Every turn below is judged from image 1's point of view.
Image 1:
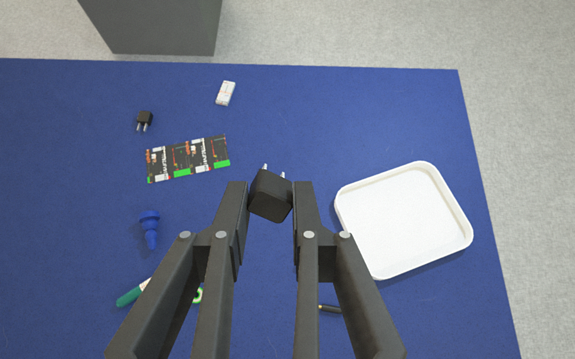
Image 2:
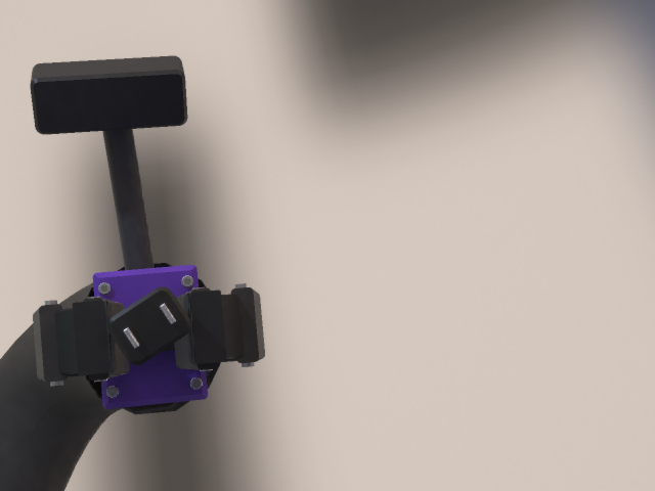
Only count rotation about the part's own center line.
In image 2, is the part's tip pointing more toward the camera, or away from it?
toward
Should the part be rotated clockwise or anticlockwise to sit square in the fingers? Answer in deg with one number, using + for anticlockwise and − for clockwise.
28.6
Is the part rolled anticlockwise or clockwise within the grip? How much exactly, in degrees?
28.6° clockwise
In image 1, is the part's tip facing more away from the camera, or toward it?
away
